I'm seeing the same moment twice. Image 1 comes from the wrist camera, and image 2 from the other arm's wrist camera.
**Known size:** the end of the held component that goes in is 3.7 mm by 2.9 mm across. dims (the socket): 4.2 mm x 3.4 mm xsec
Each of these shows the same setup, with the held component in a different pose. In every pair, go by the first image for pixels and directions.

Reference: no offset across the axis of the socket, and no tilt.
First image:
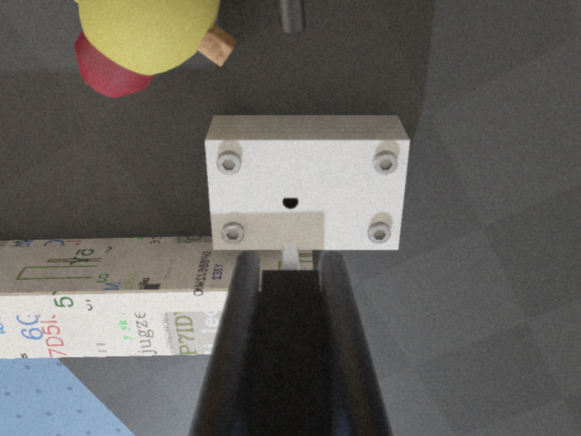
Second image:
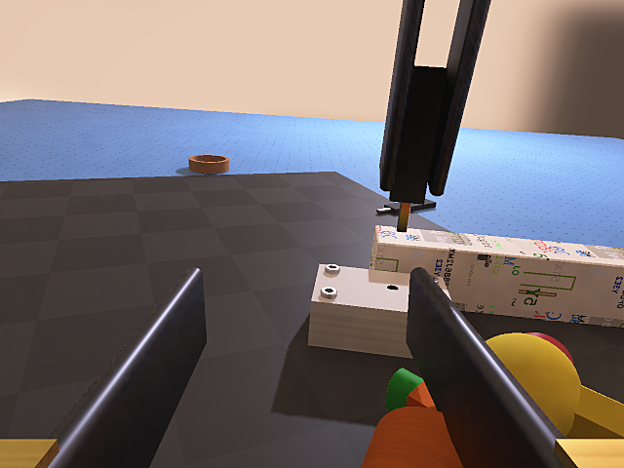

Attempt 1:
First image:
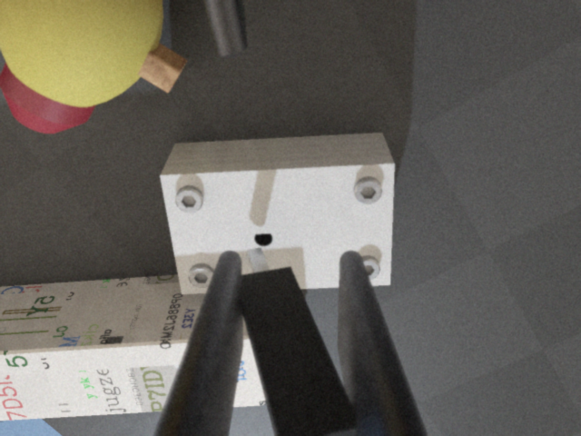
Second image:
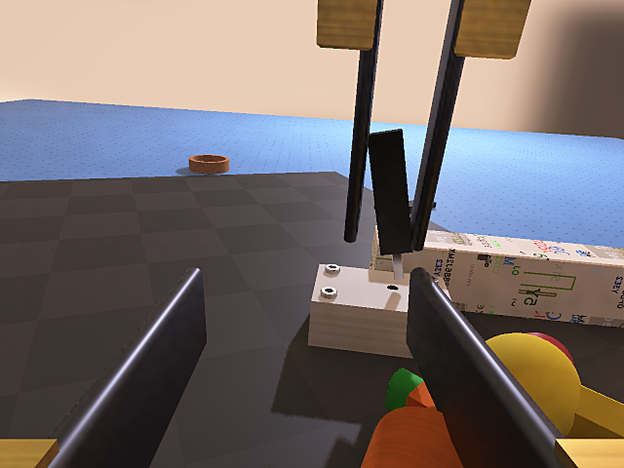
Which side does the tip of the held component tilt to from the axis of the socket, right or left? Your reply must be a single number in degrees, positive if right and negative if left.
-13

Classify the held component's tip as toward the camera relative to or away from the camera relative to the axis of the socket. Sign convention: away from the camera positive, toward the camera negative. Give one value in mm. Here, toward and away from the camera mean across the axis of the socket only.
2

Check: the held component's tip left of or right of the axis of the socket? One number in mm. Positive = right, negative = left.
-2

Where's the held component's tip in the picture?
x=254, y=252

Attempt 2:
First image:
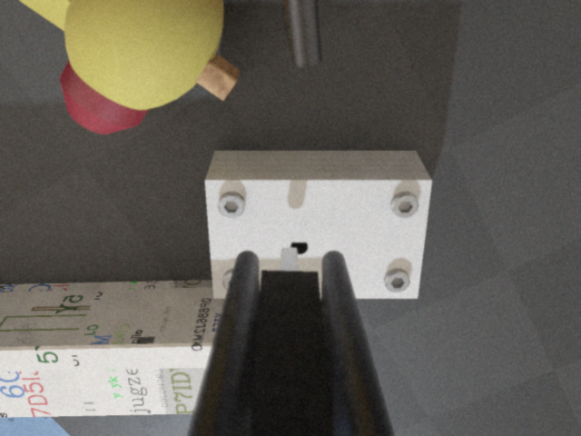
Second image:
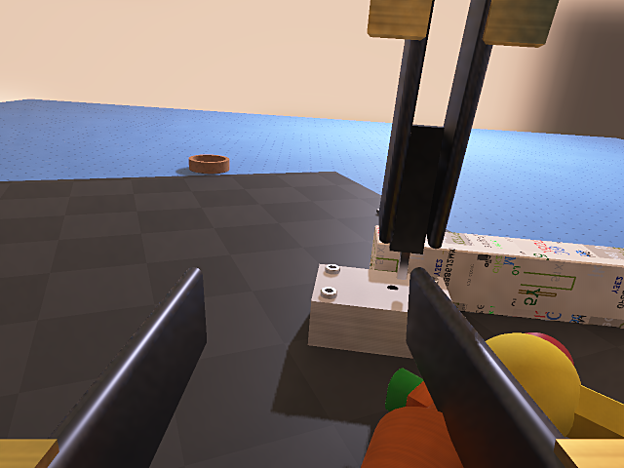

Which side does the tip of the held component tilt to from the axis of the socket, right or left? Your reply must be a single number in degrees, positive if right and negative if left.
0

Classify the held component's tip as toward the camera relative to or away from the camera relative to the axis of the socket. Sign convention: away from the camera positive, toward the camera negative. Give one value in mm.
-2

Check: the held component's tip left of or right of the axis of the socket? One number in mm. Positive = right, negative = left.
-2

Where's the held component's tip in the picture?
x=289, y=251

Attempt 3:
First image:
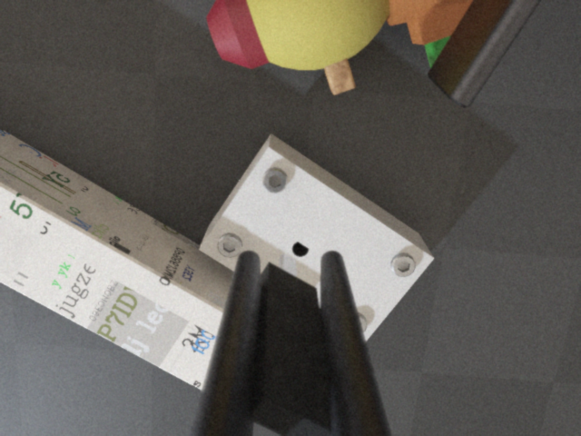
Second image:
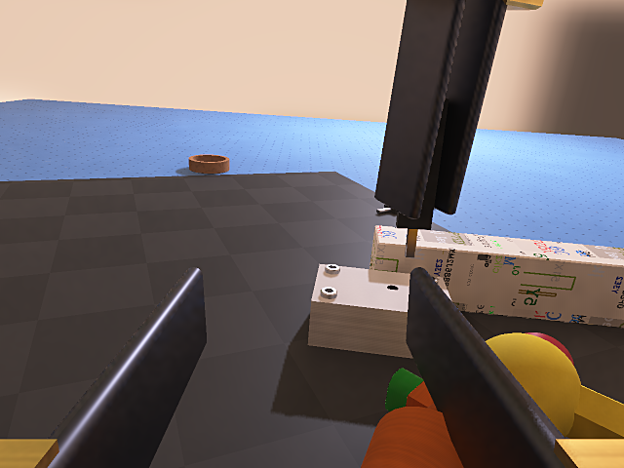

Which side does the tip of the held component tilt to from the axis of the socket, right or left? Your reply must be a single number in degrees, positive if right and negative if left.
-1

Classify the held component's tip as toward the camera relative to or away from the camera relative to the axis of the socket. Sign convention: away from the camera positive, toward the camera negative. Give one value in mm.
-3

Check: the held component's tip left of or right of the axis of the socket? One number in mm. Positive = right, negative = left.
-3

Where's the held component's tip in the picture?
x=287, y=260

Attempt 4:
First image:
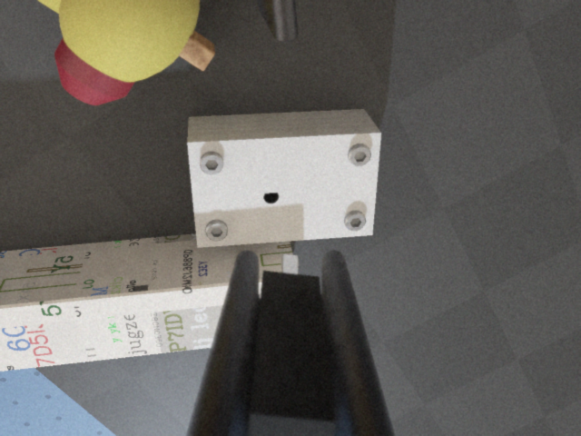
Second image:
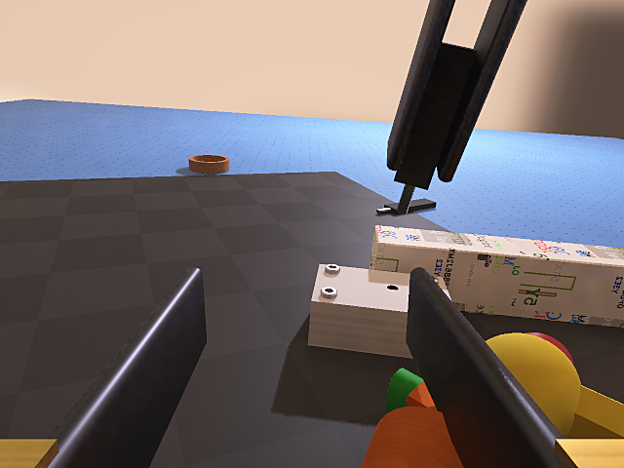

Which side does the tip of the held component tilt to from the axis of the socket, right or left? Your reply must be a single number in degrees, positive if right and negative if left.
6

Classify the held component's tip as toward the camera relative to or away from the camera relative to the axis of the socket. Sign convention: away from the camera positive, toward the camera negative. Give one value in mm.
0

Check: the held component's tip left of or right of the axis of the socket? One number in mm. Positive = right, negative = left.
1

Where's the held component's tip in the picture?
x=289, y=258
